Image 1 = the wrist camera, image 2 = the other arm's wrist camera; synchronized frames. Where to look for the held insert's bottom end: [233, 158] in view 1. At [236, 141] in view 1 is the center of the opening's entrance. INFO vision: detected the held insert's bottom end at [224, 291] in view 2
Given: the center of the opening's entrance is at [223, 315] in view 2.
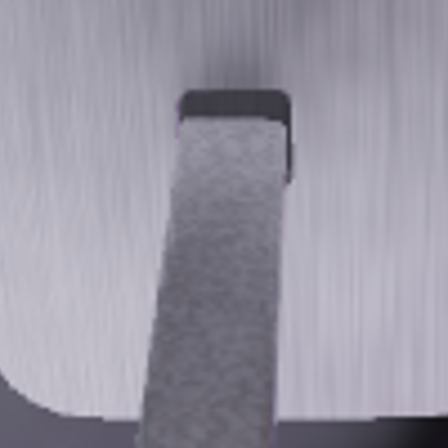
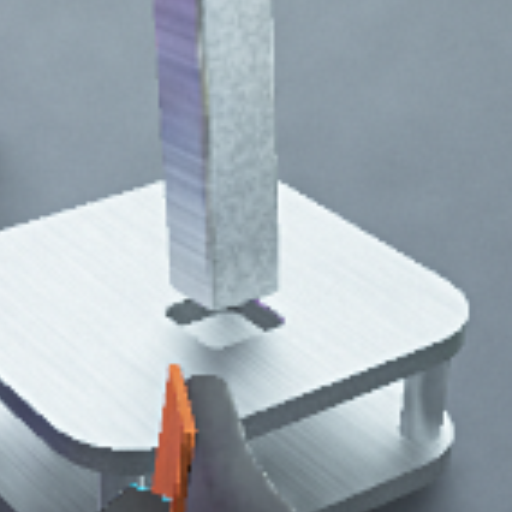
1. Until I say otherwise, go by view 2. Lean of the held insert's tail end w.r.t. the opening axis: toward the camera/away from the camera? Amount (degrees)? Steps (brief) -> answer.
Tip at [224, 291]
30 mm back along its center line: [213, 27]
If it were straight, that would be at [233, 35]
The difference has a component of 9.9 px away from the camera
At about 3.62 px/mm, that's 9.9 / 3.62 = 2.7 mm
Its tail end leans asin(2.7 / 30) = 5° that way, so its tip points toward the camera
=> Away, 5 deg
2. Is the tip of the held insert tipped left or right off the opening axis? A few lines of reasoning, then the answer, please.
Tip at [224, 291]
30 mm back along its center line: [213, 27]
If it were straight, that would be at [233, 35]
The difference has a component of 20.9 px left
At about 9.77 px/mm, that's 20.9 / 9.77 = 2.1 mm
Its tail end leans asin(2.1 / 30) = 4° that way, so its tip points right
=> Right
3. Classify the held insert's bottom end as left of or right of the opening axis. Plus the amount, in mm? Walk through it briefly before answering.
Tip at [224, 291], opening at [223, 315]
Gap along the axis ≈ 3.1 mm
Pushed straight in, it lands at [224, 315]
Its miss has a component of 0.4 px right
Scale that way ≈ 8.88 px/mm
Offset = 0.4 / 8.88 = 0.0 mm
=> 0.0 mm
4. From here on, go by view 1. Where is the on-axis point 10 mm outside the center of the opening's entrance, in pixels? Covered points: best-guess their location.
[230, 195]
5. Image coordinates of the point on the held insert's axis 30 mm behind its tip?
[214, 383]
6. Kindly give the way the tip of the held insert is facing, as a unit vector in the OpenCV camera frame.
[-0.01, -0.43, 0.90]
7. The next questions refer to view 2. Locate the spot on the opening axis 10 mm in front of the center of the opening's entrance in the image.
[226, 237]
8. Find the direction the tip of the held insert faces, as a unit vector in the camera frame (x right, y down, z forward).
[0.09, 0.87, 0.48]
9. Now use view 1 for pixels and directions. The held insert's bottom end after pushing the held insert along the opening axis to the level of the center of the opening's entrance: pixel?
[235, 142]
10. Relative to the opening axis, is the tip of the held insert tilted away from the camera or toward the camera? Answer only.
Toward
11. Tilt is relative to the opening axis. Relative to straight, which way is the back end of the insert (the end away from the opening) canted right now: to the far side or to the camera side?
Far side
